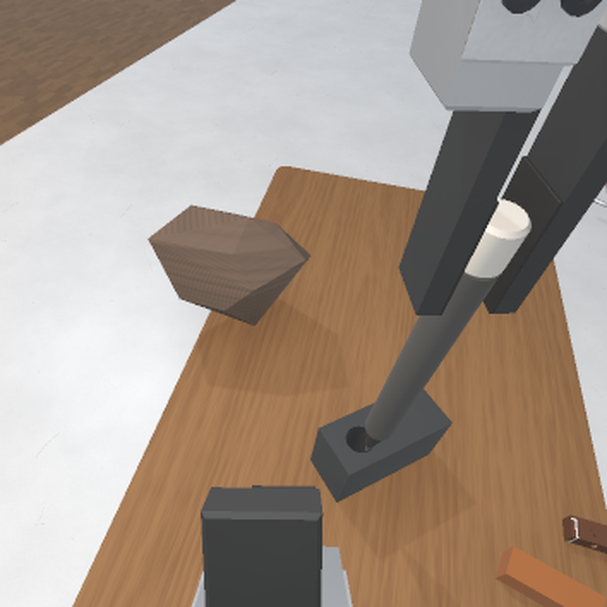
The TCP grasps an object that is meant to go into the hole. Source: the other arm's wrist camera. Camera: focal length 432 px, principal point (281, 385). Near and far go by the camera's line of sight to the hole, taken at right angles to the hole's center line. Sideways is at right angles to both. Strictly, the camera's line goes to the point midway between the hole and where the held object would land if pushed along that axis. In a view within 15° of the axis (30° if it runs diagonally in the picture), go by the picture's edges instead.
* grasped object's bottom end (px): (366, 449)
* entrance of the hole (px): (360, 439)
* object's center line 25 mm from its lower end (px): (379, 426)
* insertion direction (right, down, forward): [-0.06, 0.57, 0.82]
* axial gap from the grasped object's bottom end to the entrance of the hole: 4 mm
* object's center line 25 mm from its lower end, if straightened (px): (379, 422)
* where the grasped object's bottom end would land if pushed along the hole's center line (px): (364, 453)
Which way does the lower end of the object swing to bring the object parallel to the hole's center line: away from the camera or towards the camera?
towards
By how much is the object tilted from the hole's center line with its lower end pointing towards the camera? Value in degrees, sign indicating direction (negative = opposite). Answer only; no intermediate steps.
-4.4
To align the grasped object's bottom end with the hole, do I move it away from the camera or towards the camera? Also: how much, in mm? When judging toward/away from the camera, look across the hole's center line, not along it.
6 mm away
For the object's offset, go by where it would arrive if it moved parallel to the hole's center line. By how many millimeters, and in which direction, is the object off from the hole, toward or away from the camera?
6 mm toward the camera
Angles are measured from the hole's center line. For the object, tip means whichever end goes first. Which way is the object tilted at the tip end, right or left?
Left
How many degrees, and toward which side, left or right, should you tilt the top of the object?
2.0 degrees, left
